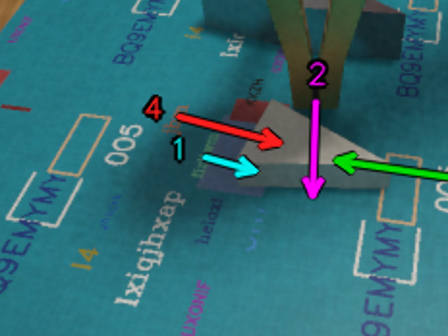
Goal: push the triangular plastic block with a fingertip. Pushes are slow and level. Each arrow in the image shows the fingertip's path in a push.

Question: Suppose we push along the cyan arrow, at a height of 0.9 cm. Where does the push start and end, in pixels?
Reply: From (205, 157) to (254, 170)

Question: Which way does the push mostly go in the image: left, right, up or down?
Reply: right

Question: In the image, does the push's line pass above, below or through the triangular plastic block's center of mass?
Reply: Below it

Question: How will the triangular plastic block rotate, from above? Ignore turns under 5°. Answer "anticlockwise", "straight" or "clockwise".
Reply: anticlockwise
